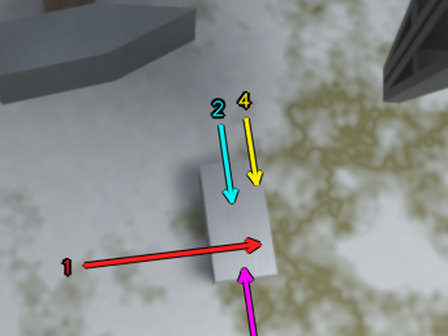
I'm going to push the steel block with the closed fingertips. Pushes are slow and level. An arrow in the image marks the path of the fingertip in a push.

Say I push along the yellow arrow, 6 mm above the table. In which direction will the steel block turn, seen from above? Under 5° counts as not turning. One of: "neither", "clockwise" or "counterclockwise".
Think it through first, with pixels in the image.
The push goes from [246, 119] to [256, 183].
In the image, it goes mostly down.
The center of mass is at [235, 223].
The push's line passes right of the center of mass.
Pushing down, right of the center of mass, turns it clockwise.
Answer: clockwise
